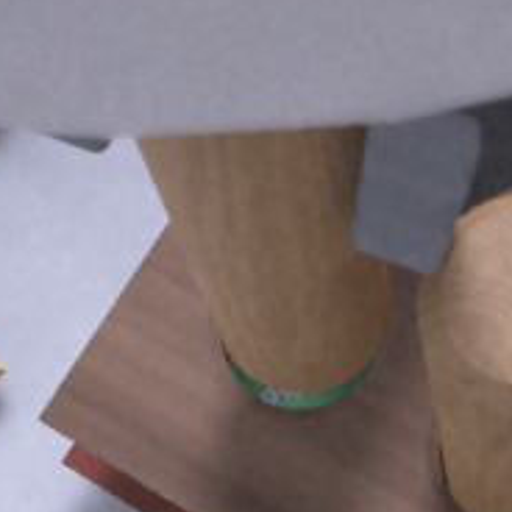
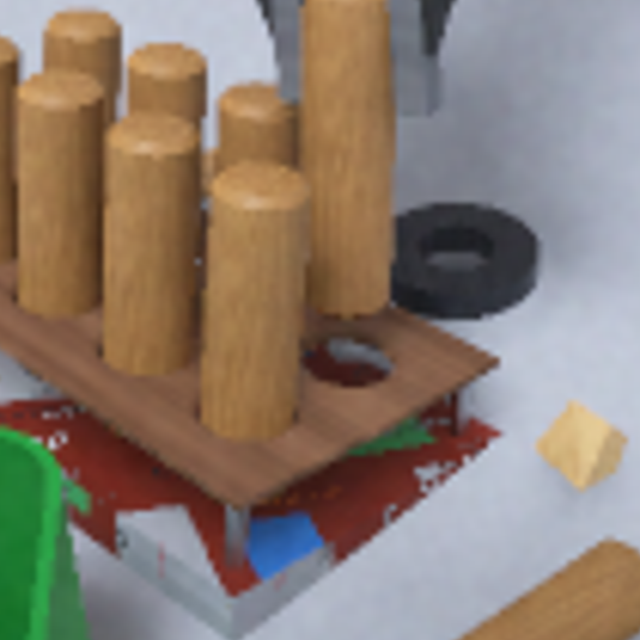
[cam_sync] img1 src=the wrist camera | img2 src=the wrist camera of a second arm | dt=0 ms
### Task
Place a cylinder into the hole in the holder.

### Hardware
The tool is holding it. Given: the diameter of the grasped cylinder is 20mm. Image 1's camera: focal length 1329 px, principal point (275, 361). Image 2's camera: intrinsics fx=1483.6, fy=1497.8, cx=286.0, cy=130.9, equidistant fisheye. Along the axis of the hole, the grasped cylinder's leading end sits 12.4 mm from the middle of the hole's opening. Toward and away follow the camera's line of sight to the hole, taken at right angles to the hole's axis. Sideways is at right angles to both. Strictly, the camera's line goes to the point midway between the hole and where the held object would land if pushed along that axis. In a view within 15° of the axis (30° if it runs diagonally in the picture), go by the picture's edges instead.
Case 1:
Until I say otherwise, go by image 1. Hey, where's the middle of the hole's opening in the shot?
(300, 326)
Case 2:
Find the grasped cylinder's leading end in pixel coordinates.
(303, 314)
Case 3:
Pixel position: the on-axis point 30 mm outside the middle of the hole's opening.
(259, 233)
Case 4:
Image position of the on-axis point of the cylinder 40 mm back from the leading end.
(272, 173)
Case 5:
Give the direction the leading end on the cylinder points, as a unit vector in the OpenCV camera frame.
[0.09, 0.28, 0.96]
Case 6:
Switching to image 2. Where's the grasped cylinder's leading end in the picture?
(345, 303)
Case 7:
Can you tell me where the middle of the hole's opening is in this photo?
(348, 358)
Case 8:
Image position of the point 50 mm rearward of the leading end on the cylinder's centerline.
(349, 90)
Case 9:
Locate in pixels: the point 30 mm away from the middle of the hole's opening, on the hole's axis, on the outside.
(360, 239)
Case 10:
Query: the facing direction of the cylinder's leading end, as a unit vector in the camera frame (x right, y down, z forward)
[0.00, 0.94, 0.35]
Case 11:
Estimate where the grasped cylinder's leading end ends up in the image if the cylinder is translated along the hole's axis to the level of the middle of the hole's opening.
(341, 350)
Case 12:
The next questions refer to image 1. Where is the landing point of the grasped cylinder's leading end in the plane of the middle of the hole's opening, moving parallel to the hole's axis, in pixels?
(318, 347)
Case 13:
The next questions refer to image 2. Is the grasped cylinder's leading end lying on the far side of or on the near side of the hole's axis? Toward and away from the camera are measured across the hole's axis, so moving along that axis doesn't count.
Far side
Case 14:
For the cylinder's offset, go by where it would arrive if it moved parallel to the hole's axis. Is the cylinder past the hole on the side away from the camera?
Yes
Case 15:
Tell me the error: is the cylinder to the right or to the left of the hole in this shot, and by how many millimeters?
To the left, 1.8 millimeters
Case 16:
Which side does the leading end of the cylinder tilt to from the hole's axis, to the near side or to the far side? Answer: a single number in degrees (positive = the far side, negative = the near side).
-2.0
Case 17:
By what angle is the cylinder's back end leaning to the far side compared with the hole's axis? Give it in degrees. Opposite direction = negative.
2.0
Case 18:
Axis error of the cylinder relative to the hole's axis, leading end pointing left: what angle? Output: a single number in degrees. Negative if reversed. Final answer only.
-4.0
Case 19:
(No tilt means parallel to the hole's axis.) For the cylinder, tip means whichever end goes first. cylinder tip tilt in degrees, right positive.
4.0
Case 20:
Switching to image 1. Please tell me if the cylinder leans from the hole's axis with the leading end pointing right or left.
Left
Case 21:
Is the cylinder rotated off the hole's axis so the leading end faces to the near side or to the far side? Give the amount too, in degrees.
Far side, 2.9°
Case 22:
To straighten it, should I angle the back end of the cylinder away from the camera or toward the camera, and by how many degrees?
Away from the camera, 2.9 degrees
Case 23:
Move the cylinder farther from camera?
Yes
